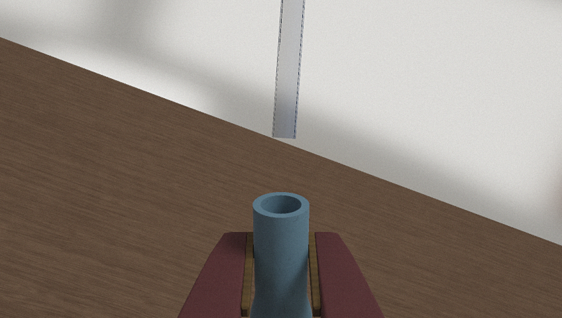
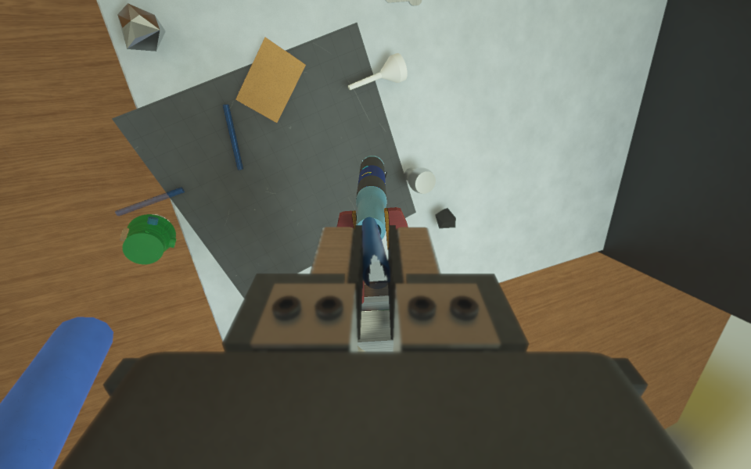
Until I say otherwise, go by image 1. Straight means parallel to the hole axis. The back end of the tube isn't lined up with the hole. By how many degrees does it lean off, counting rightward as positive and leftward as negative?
+4°
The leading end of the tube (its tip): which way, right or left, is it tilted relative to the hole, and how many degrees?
Left, 4°
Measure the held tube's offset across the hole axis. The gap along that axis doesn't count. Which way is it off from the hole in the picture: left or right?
Right
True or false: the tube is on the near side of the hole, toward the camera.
False
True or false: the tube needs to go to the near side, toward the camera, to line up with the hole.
True
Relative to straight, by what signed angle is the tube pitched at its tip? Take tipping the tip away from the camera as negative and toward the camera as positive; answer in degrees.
+17°
